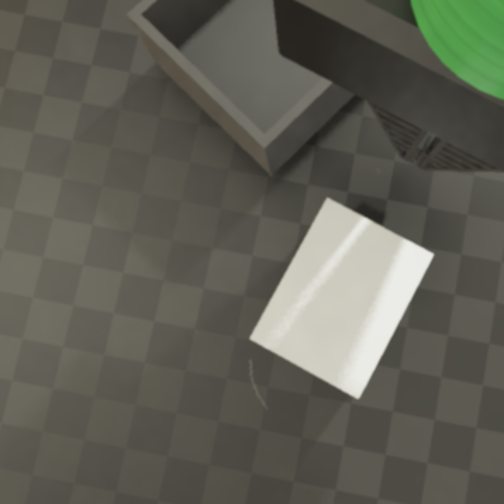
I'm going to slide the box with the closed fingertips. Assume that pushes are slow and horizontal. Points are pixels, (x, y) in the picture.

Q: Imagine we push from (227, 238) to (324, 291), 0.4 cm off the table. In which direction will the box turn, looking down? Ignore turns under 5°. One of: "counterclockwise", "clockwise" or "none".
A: none
